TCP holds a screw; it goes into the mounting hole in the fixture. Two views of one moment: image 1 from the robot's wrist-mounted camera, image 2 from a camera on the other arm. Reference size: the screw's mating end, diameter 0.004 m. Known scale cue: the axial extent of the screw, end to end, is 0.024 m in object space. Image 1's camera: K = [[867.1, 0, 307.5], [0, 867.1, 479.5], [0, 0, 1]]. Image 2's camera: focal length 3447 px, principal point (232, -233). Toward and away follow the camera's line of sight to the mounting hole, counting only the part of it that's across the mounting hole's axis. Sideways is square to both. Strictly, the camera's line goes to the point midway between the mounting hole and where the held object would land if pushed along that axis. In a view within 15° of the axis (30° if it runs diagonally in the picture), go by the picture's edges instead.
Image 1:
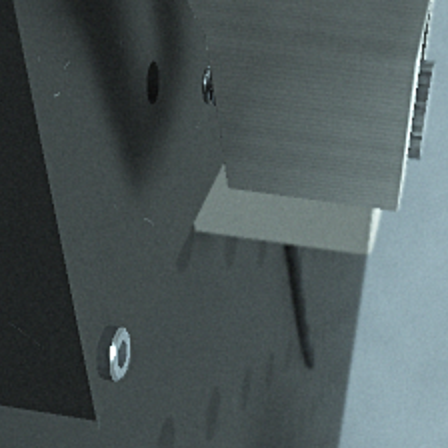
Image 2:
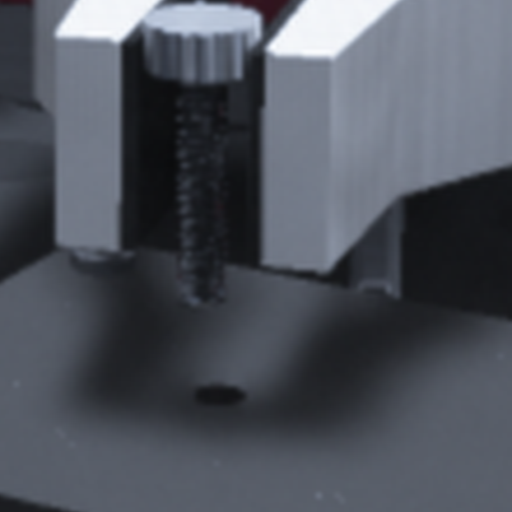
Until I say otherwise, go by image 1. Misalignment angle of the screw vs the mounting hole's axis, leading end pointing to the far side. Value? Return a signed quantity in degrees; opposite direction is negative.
1
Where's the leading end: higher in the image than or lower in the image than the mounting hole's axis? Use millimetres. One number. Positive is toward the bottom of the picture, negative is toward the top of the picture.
-1
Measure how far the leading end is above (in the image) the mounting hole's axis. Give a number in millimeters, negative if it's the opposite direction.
1
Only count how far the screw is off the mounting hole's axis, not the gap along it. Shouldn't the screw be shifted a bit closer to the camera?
No
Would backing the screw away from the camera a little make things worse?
No
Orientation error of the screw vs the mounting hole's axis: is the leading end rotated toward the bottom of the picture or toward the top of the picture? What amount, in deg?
0°
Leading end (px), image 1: (206, 84)
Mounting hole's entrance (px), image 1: (153, 83)
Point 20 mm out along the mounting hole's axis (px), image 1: (328, 105)
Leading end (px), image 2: (201, 301)
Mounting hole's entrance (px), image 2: (218, 395)
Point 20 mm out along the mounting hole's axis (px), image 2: (220, 160)
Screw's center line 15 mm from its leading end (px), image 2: (202, 125)
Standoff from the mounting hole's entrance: 7 mm
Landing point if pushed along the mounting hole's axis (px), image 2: (200, 381)
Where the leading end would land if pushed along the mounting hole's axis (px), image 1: (144, 77)
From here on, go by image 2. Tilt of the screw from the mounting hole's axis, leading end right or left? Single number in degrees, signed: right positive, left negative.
0
